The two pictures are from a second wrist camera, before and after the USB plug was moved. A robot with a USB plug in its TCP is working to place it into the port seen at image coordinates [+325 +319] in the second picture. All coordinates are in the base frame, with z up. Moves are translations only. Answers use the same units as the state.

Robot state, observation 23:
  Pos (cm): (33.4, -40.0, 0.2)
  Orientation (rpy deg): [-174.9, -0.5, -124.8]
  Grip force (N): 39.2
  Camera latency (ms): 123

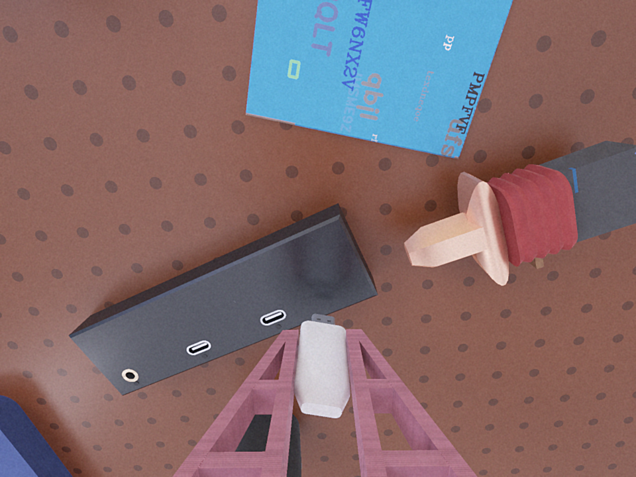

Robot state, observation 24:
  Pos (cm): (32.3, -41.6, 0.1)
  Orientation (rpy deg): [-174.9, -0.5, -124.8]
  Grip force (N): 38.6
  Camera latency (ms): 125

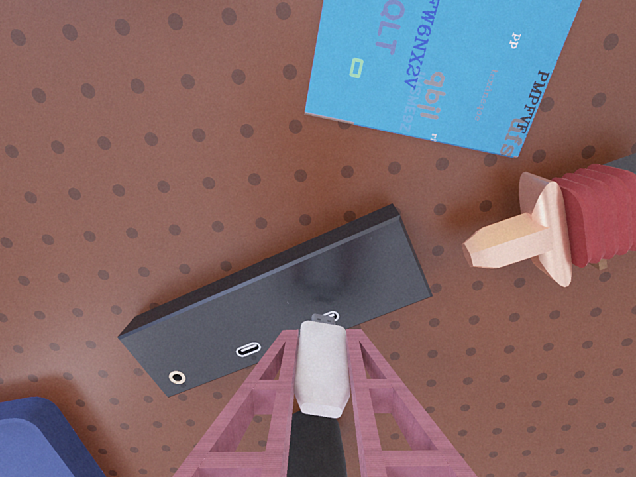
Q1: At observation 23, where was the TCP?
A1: (33.4, -40.0, 0.2)
